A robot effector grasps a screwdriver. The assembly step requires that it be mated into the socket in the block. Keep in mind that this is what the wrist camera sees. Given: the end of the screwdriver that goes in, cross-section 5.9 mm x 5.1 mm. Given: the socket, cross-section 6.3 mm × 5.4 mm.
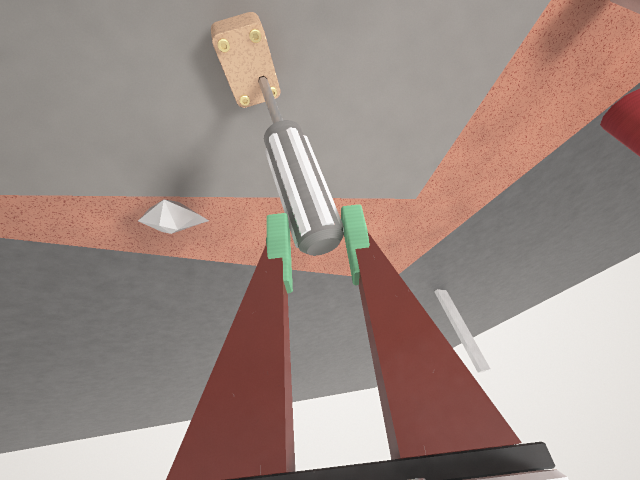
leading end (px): (262, 80)
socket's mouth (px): (262, 80)
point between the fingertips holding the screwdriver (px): (314, 216)
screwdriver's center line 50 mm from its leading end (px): (283, 138)
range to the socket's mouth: 21.8 cm
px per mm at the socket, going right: 1.6
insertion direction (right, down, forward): [-0.26, -0.78, 0.57]
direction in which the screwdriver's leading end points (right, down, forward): [-0.31, -0.85, 0.43]
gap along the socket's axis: 0.06 cm
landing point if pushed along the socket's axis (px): (262, 80)
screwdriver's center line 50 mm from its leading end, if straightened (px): (277, 127)
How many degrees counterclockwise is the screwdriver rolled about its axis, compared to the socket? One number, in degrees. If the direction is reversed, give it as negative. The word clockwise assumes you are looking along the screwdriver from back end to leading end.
-6
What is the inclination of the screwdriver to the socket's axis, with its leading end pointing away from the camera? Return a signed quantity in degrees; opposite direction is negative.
-9
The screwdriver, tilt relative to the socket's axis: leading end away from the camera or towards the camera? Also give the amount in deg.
towards, 9°
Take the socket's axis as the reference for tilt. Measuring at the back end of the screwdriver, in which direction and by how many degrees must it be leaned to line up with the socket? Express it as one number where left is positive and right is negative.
+2°
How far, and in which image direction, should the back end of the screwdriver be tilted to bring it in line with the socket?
2° to the left
